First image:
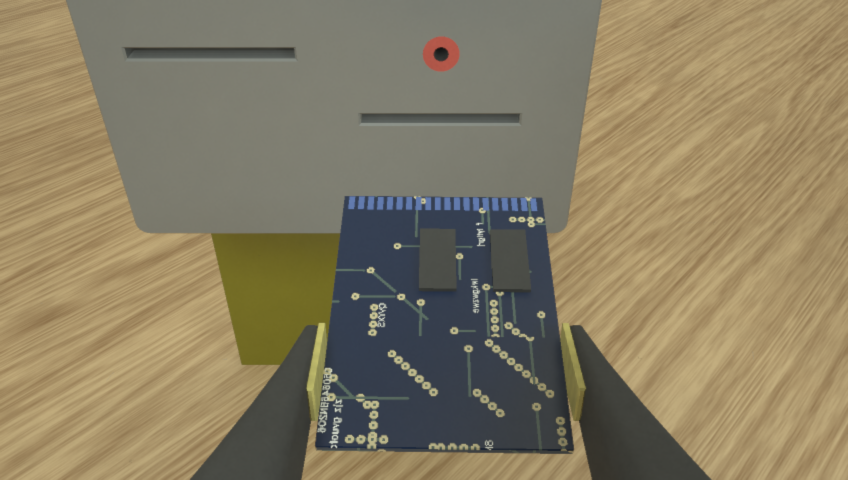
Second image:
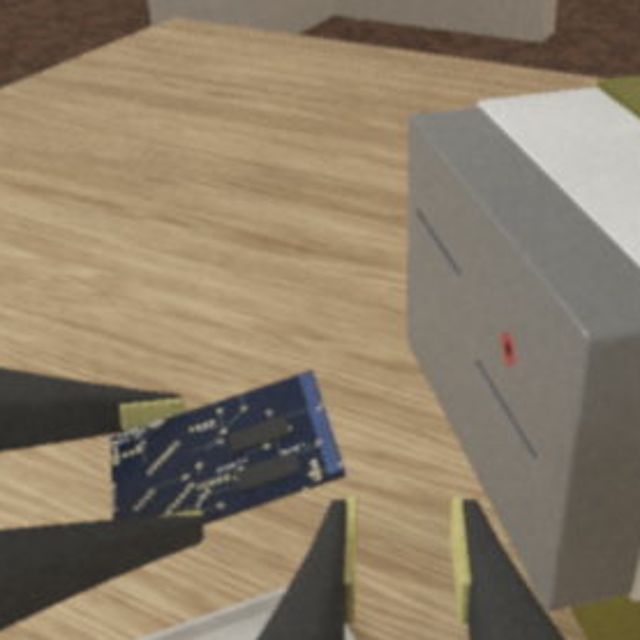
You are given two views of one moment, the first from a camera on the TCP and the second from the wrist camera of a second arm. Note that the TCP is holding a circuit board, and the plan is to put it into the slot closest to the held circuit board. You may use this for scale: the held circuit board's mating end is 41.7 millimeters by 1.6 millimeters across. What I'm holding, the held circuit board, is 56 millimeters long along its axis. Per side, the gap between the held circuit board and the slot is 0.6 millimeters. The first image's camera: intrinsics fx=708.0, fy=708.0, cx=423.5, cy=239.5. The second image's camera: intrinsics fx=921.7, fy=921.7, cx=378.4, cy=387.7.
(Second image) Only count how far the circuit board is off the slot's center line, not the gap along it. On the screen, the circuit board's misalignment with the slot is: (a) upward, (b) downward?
(a) upward

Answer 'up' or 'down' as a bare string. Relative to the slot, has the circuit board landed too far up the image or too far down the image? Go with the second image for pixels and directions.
up

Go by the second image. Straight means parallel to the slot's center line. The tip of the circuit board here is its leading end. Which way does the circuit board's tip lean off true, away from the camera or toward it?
Toward

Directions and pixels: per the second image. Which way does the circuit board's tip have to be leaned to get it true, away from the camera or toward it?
Away

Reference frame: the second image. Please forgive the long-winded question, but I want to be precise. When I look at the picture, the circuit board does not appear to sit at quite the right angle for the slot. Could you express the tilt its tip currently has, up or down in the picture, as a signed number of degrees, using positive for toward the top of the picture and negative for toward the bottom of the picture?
+9°

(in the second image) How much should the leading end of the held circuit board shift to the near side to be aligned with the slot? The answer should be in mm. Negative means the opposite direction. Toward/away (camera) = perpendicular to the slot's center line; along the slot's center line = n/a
-3.8
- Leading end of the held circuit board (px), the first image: (443, 198)
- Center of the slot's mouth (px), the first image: (440, 119)
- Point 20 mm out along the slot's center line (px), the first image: (441, 158)
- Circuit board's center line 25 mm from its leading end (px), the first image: (443, 294)
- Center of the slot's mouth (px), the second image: (503, 407)
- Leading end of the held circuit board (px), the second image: (328, 419)
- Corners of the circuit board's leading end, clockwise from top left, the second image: (312, 369), (314, 374), (347, 475), (345, 471)
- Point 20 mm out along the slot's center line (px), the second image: (430, 420)
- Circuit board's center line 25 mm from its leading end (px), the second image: (232, 451)
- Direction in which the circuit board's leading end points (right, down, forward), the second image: [0.95, -0.32, 0.05]
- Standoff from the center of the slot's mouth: 46.5 mm
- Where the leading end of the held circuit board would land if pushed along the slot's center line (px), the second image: (504, 387)
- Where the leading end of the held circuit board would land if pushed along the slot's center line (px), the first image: (439, 98)
